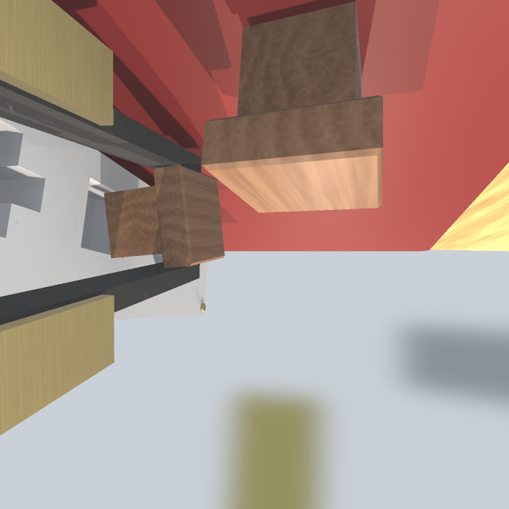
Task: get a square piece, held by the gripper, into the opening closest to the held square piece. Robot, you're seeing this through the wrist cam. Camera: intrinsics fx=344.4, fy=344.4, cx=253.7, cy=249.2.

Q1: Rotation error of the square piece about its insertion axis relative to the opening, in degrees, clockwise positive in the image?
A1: -13

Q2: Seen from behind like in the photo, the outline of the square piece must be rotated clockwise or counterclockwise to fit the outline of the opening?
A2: clockwise

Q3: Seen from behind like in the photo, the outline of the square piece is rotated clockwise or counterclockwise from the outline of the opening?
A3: counterclockwise

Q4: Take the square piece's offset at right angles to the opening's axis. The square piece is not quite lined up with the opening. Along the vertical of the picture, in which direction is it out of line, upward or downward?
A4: Downward

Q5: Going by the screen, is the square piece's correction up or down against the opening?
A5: The correction is up on the screen.

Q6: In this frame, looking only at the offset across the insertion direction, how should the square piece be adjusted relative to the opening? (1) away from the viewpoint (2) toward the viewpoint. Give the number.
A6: 2

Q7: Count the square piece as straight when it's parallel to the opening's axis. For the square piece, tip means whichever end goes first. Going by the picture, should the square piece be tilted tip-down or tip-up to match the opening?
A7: tip-up

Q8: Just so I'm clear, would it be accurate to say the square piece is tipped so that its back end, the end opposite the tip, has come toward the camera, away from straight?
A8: Yes

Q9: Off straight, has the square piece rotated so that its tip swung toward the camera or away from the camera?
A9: Away from the camera
